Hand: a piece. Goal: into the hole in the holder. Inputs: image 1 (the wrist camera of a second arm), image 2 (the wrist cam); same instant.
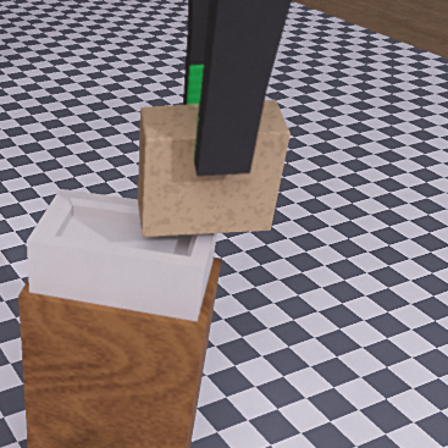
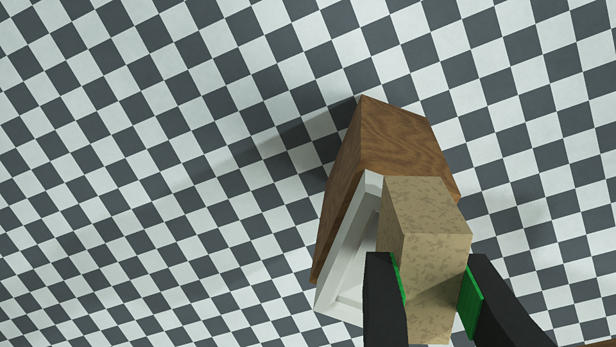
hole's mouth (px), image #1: (126, 225)
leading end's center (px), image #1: (201, 216)
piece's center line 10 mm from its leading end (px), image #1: (205, 185)
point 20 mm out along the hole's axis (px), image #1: (130, 159)
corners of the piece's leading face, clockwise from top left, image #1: (139, 203), (257, 197), (268, 230), (143, 236)
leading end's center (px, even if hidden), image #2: (404, 226)
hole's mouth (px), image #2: (382, 270)
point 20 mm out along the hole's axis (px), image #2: (384, 312)
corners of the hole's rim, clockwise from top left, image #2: (376, 214), (434, 234), (387, 321), (334, 303)
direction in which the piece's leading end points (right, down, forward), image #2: [0.00, -0.45, 0.89]
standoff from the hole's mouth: 5.2 mm
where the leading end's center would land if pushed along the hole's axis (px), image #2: (403, 217)
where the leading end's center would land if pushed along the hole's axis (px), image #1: (199, 233)

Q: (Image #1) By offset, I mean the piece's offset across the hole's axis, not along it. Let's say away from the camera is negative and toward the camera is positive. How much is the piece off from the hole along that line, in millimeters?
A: +1.3 mm

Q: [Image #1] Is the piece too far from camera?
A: No

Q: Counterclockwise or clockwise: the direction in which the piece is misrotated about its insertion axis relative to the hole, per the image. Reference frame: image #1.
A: counterclockwise

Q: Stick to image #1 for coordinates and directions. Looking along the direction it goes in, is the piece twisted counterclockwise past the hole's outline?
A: Yes.

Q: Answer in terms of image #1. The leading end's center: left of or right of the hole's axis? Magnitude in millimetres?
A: right, 20.7 mm

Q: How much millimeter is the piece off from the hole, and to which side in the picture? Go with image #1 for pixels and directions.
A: 20.7 mm to the right

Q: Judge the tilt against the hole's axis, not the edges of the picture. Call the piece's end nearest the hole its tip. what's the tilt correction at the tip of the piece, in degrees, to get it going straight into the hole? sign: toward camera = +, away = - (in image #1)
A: +7°
